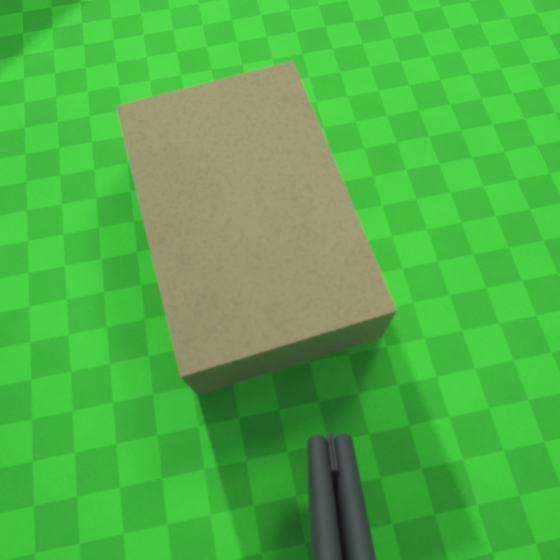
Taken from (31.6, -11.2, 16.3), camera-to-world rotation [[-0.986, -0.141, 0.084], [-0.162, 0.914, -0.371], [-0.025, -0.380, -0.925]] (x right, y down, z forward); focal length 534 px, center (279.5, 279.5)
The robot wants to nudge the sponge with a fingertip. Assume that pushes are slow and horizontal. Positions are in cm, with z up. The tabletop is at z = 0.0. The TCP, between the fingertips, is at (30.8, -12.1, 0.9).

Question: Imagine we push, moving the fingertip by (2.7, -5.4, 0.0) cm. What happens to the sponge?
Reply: It slides along with almost no turn.

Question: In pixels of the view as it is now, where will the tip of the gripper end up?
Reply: (266, 275)

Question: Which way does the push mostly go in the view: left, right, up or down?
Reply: up

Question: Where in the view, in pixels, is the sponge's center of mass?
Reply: (247, 220)
